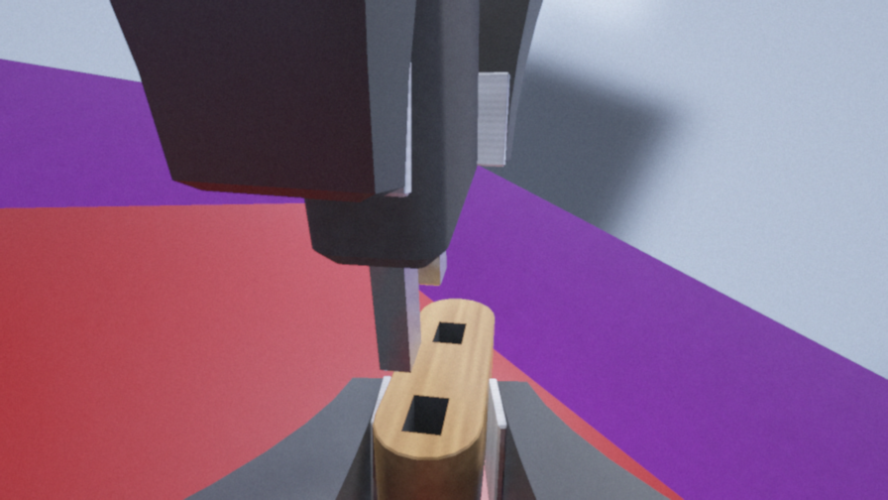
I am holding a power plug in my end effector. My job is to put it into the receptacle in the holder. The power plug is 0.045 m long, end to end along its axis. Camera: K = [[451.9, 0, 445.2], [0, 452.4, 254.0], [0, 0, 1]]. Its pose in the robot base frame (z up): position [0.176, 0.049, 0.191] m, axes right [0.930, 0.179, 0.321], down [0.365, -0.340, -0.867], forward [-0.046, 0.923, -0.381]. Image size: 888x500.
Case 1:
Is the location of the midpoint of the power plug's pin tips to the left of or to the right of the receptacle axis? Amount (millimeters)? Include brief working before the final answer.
Tip at (419, 312), receptacle at (439, 367)
Gap along the axis ≈ 9.6 mm
Pushed straight in, it lands at (420, 366)
Its miss has a component of 19.6 px to the left
Scale that way ≈ 6.31 px/mm
Offset = 19.6 / 6.31 = 3.1 mm
Answer: Left, 3.1 mm

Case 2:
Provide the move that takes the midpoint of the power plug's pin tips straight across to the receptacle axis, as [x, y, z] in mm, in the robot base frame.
[3.0, 0.3, 1.0]

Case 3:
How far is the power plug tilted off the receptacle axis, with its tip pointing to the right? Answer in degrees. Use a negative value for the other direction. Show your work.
Tip at (419, 312)
20 mm back along its center line: (412, 184)
If it were straight, that would be at (416, 180)
The difference has a component of 3.7 px to the left
At about 7.46 px/mm, that's 3.7 / 7.46 = 0.5 mm
Its rear end leans asin(0.5 / 20) = 1° that way, so its tip points to the right
Answer: 1

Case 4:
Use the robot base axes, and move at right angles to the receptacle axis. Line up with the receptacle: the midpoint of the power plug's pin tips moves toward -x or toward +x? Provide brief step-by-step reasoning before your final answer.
Move to the right ≈ 3.1 mm, along [0.92, 0.22, 0.32]
Move away from the viewer ≈ -0.4 mm, along [-0.21, 0.98, -0.07]
x: 3.1 × 0.92 + -0.4 × -0.21 = 2.9 mm
Answer: +x

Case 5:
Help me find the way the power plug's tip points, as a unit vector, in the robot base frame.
[0.33, 0.10, -0.94]

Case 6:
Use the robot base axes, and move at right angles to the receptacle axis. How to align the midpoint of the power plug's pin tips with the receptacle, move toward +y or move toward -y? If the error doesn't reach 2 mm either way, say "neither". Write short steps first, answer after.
Move to the right ≈ 3.1 mm, along [0.92, 0.22, 0.32]
Move away from the viewer ≈ -0.4 mm, along [-0.21, 0.98, -0.07]
y: 3.1 × 0.22 + -0.4 × 0.98 = 0.3 mm
Answer: neither

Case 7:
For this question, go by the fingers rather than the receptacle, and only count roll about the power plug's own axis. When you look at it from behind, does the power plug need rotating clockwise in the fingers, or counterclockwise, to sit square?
clockwise

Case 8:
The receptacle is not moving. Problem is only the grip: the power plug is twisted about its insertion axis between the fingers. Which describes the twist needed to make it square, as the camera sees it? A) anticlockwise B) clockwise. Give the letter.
B

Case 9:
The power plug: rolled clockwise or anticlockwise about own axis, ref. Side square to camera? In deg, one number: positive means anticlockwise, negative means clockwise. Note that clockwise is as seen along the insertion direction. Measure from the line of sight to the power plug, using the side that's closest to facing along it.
-14

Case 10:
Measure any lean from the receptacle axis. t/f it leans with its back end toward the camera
true

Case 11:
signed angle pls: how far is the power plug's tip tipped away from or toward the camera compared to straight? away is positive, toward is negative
+5°

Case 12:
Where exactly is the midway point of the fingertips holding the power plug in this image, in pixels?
(406, 172)

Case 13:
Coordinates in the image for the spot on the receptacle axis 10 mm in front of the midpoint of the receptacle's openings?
(439, 310)

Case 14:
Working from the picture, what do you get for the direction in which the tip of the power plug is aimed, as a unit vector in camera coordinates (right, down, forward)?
[0.02, 0.90, 0.43]

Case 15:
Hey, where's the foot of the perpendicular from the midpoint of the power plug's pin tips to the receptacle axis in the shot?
(439, 313)
